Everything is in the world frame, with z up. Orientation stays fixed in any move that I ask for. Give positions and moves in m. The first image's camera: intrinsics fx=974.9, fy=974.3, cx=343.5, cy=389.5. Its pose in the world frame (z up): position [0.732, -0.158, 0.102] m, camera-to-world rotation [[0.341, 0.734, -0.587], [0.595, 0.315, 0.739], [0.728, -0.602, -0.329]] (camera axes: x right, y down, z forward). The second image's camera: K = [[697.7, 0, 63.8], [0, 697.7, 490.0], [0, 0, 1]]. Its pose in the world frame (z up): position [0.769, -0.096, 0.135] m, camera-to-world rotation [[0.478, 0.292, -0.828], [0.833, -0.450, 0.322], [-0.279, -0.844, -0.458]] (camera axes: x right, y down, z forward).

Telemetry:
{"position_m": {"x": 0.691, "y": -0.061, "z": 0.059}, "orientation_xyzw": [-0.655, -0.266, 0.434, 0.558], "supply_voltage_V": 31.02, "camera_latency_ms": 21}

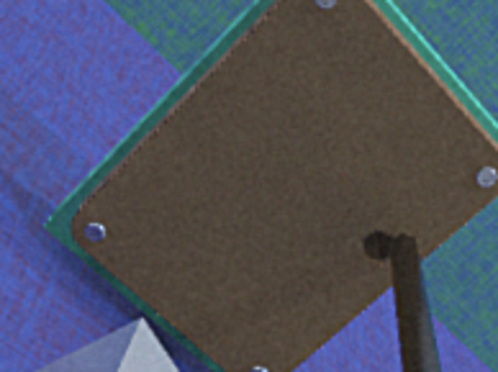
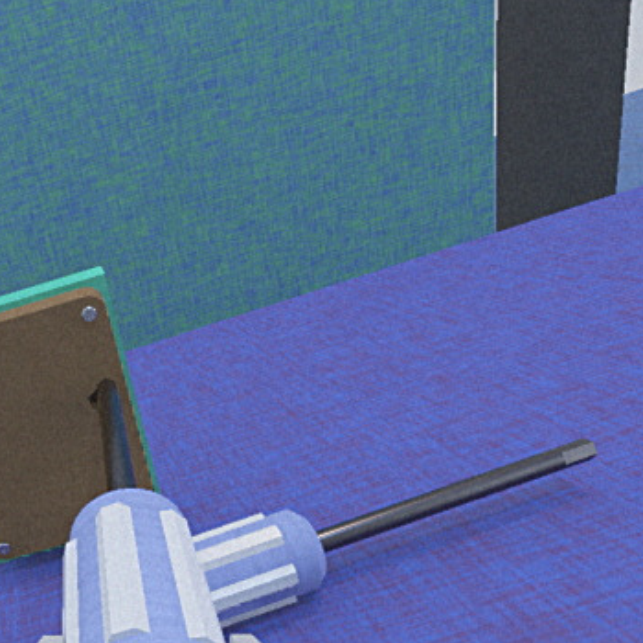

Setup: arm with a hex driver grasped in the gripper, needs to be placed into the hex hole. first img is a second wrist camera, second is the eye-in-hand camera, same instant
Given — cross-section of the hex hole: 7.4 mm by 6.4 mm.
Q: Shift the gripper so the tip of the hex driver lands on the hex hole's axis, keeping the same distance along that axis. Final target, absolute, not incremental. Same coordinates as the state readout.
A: {"x": 0.690, "y": -0.064, "z": 0.054}
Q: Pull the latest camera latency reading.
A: 21 ms
